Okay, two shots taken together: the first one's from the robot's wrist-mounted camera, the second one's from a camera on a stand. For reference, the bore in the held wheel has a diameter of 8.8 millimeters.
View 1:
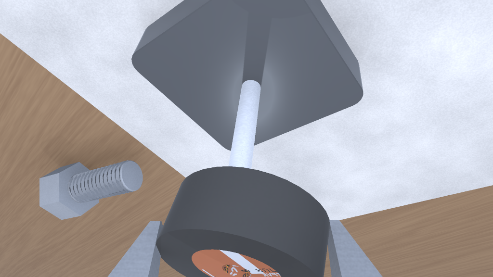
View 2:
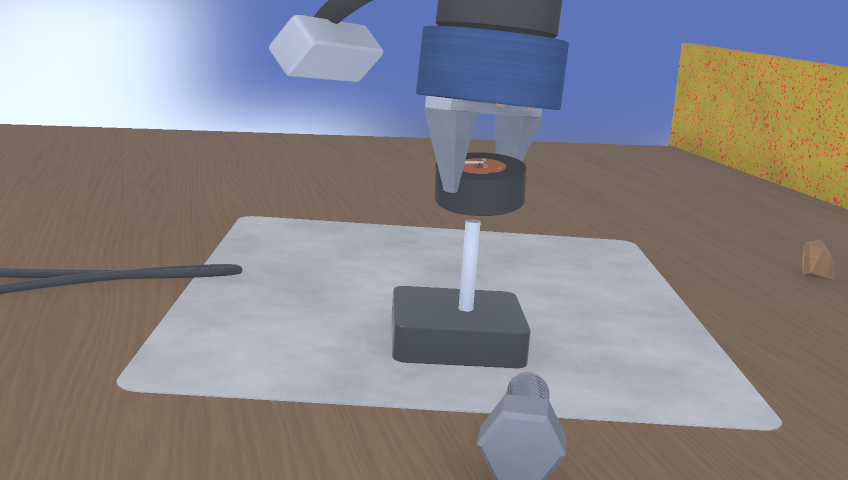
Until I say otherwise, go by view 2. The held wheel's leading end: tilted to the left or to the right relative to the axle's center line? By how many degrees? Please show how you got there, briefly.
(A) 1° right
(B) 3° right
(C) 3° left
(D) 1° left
Leading end at (479, 200)
20 mm back along its center line: (480, 166)
If it were straight, that would be at (482, 164)
The difference has a component of 1.8 px to the left
At about 1.84 px/mm, that's 1.8 / 1.84 = 1.0 mm
Its tail end leans asin(1.0 / 20) = 3° that way, so its leading end points to the right
Final answer: B
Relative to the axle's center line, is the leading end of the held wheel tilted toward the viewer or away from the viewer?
away
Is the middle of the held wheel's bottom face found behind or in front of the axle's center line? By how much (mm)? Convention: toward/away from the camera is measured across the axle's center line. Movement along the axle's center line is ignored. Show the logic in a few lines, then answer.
View 2: leading end at (479, 200), axle at (473, 221)
View 1: leading end at (253, 211), axle at (237, 184)
Let g be the gap along the axis, d the offset away from view 2's camera, and s the offset to the right in view 2
s ≈ 2.8 mm
In view 2 it looks 11.4 mm out along the axis: 0.98 g + 0.22 d = 11.4
In view 1 it looks 6.2 mm across the axis (right is positive): 0.8 d + 0.6 s = 6.2
Solving: g = 10.4 mm, d = 5.6 mm
Final answer: behind, 5.6 mm
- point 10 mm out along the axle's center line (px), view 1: (233, 209)
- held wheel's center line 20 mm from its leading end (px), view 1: (236, 271)
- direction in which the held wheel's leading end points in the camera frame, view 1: [0.24, -0.75, 0.61]
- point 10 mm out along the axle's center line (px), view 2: (474, 203)
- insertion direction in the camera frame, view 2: [-0.07, 0.97, 0.24]
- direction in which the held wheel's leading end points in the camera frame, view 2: [-0.01, 0.93, 0.37]
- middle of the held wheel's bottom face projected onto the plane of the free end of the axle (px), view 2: (478, 219)
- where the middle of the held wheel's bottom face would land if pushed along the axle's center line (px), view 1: (255, 184)
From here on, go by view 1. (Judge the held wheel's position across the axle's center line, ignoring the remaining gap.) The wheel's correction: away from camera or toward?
Away from the camera.
